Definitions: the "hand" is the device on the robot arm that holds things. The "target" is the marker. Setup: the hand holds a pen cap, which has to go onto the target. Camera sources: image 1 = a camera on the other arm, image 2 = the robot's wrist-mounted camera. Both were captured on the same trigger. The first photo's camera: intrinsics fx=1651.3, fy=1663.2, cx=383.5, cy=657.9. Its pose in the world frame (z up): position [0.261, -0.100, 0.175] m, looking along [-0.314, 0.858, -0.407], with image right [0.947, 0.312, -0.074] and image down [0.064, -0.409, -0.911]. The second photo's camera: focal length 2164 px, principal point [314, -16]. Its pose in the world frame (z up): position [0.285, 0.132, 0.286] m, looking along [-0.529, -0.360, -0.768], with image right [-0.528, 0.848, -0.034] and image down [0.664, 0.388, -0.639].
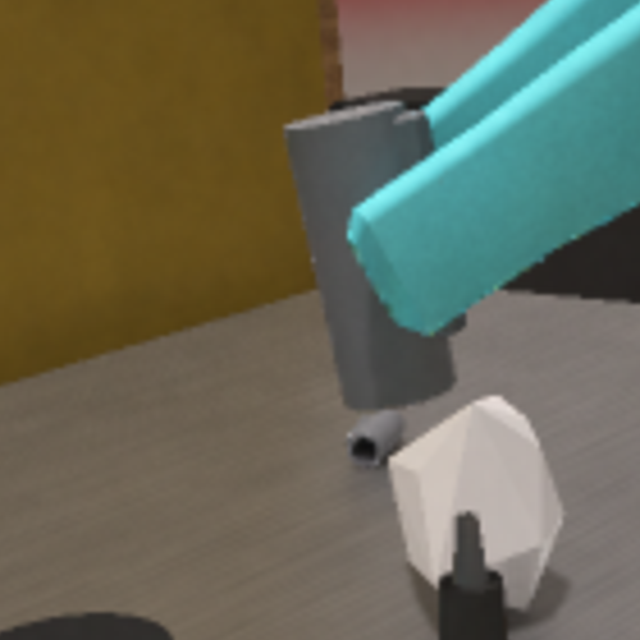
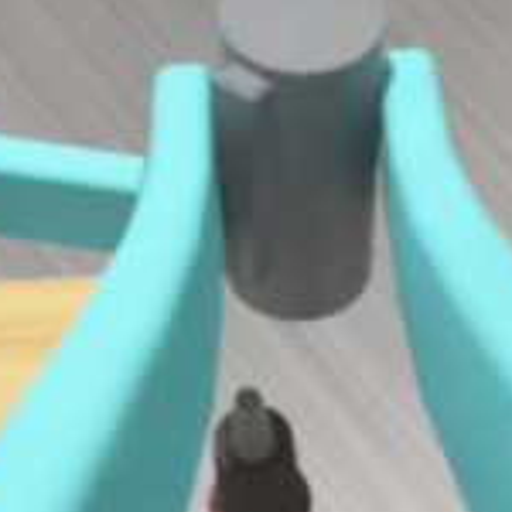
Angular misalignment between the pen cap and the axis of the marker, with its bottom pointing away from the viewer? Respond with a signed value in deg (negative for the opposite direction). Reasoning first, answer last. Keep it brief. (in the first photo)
If it were straight, the pen cap would be seen about 75° from end-on
It's seen about 76° from end-on
Its upper end leans 76 - 75 = 1° away from the viewer, so its bottom points toward the viewer
So: -1
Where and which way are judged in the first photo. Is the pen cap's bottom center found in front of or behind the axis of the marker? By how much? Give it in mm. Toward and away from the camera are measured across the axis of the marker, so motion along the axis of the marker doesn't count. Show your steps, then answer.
The first photo: bottom at [400, 393], marker at [466, 515]
The second photo: bottom at [297, 264], marker at [248, 399]
Let g be the gap along the axis, d the offset away from the first photo's camera, and s the offset to the right in the first photo
s ≈ -6.6 mm
In the first photo it looks 14.0 mm out along the axis: 0.94 g + 0.33 d + 0.01 s = 14.0
In the second photo it looks 5.6 mm across the axis (right is positive): 0.93 d - 0.36 s = 5.6
Solving: g = 13.7 mm, d = 3.5 mm
So: 3.5 mm behind
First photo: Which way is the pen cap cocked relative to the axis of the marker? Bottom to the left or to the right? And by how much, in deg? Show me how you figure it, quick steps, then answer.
Bottom at [400, 393]
30 mm back along its center line: [343, 118]
If it were straight, that would be at [380, 113]
The difference has a component of 37.9 px to the left
At about 9.48 px/mm, that's 37.9 / 9.48 = 4.0 mm
Its upper end leans asin(4.0 / 30) = 8° that way, so its bottom points to the right
So: 8° right
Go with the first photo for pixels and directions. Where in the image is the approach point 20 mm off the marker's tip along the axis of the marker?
[456, 341]
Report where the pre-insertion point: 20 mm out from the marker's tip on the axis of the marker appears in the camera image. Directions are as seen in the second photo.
[234, 281]
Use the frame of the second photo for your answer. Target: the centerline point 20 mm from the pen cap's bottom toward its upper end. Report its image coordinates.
[300, 105]
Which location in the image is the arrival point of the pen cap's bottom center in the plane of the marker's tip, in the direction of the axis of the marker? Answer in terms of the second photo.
[303, 344]
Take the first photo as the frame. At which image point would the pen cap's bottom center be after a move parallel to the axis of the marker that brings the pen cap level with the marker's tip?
[408, 509]
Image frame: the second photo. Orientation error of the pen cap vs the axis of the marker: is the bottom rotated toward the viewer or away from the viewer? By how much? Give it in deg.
7° toward
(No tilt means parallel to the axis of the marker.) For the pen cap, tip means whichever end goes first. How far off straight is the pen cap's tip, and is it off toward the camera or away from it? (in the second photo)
7°, toward the camera
